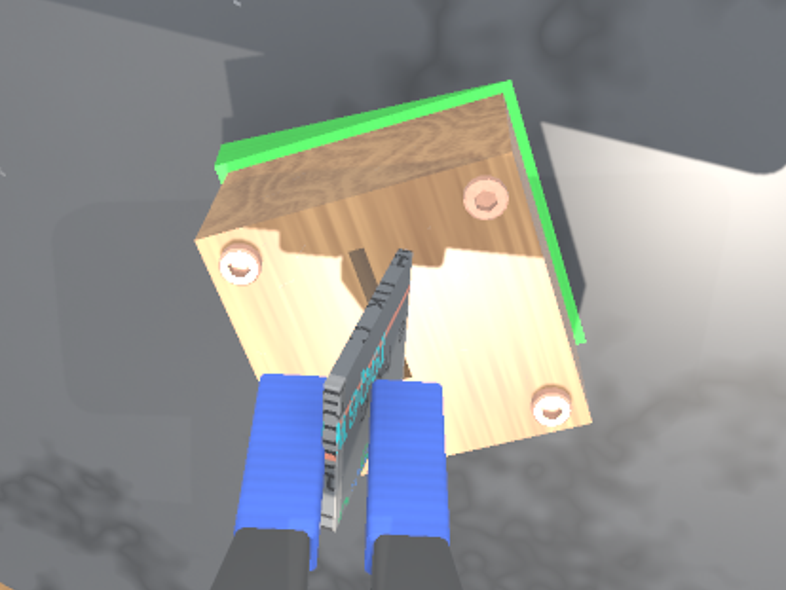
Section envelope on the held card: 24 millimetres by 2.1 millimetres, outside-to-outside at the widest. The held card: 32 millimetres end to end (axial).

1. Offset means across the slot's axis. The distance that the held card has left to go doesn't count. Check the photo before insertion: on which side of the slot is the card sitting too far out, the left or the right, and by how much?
The right, 3.0 mm
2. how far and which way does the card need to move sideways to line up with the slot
3.0 mm left
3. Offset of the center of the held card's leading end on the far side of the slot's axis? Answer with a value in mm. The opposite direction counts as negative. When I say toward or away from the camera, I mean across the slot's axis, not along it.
-3.9
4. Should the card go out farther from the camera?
Yes
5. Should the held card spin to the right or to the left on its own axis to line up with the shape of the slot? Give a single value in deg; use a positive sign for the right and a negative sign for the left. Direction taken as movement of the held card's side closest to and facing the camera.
-22.0
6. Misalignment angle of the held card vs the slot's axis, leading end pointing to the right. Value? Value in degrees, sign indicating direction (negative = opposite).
+13.4
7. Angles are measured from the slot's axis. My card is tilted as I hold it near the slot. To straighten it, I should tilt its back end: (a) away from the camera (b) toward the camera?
b
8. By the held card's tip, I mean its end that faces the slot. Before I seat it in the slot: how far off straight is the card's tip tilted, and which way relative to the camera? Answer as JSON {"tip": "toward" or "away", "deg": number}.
{"tip": "toward", "deg": 5.3}
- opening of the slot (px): [381, 316]
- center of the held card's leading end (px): [401, 316]
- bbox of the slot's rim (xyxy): [347, 247, 412, 380]
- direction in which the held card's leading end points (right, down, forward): [0.29, -0.48, 0.83]
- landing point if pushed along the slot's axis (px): [402, 296]
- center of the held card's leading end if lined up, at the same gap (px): [378, 336]
